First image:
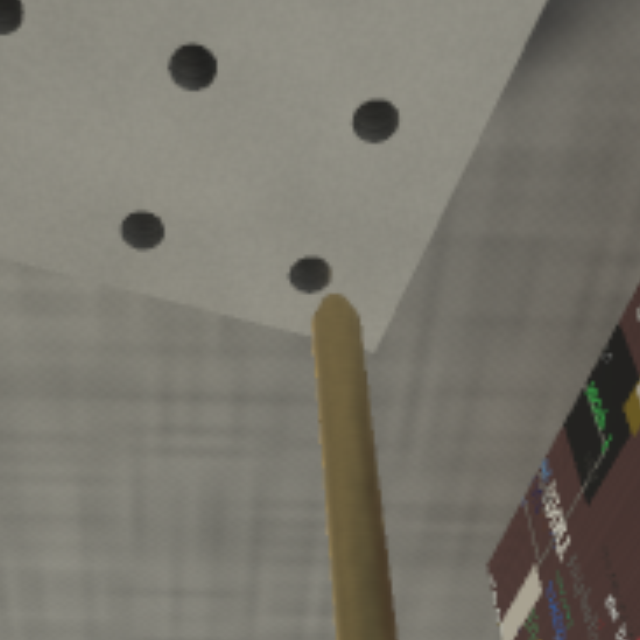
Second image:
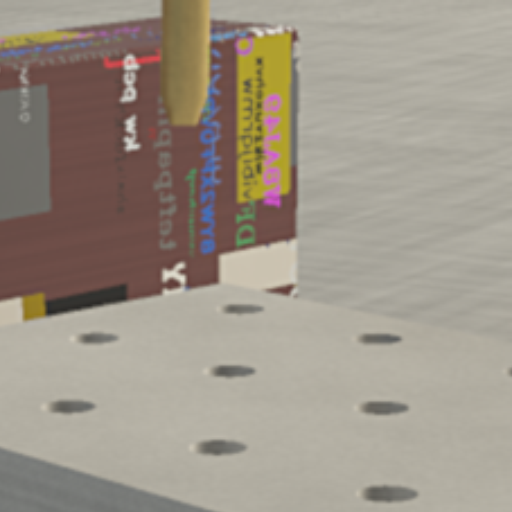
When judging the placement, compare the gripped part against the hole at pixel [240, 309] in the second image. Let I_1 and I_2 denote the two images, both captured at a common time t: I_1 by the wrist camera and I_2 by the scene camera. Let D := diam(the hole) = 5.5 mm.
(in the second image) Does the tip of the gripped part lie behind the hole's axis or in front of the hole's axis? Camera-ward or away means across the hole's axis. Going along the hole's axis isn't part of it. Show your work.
The second image: tip at (183,123), hole at (240,309)
The first image: tip at (334,304), hole at (310,275)
Let g be the gap along the axis, d the offset away from the second image's camera, and s the offset to the right in the second image
s ≈ -6.4 mm
In the second image it looks 19.9 mm out along the axis: 0.98 g + 0.21 d = 19.9
In the first image it looks 3.4 mm out along the axis: 0.56 g + 0.76 d + 0.32 s = 3.4
Solving: g = 22.3 mm, d = -9.3 mm
So: In front
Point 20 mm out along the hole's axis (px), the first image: (319,373)
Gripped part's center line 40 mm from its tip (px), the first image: (361,588)
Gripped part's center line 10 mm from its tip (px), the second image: (185,28)
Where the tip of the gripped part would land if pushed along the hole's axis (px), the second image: (183,326)
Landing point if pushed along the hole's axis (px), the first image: (321,196)
